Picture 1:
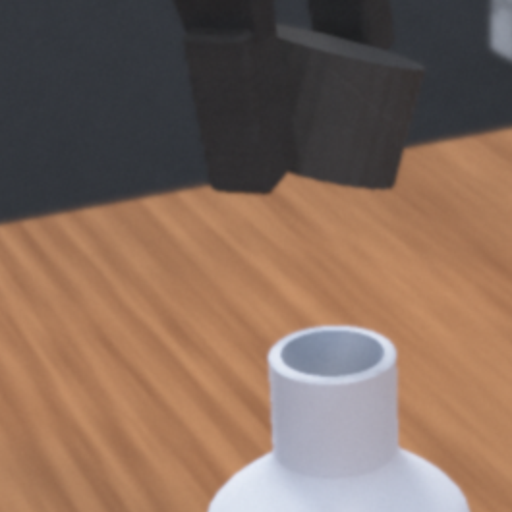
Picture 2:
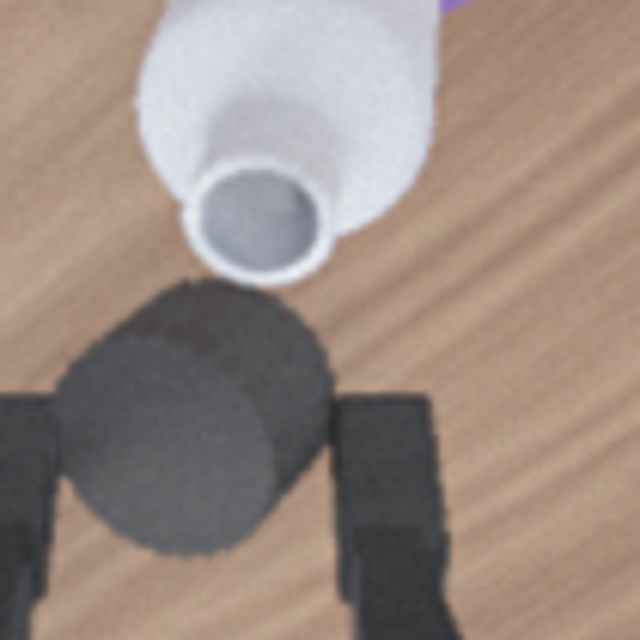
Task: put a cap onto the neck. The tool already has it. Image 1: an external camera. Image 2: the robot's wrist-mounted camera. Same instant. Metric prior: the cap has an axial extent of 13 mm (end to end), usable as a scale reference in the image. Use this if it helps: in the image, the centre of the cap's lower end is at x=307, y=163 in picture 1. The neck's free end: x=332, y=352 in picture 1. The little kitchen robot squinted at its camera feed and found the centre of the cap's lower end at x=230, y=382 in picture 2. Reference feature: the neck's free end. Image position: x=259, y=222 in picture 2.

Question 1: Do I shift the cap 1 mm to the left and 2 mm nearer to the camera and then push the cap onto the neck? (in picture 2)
No. Tilt the cap's back end 19 degrees to the right and 7 degrees further from the camera, pivoting on its leading end. Then make that move, and push it straight on.
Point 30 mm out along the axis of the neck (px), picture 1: x=324, y=99
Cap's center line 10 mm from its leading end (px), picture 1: x=330, y=74
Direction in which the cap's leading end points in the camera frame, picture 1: [-0.25, 0.95, 0.20]
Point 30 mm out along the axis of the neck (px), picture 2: x=213, y=418
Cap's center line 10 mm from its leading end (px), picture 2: x=176, y=433
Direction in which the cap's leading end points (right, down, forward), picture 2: [0.41, -0.20, 0.89]
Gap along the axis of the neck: 23 mm
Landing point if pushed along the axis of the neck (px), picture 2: x=262, y=240
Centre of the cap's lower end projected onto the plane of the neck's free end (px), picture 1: x=314, y=351
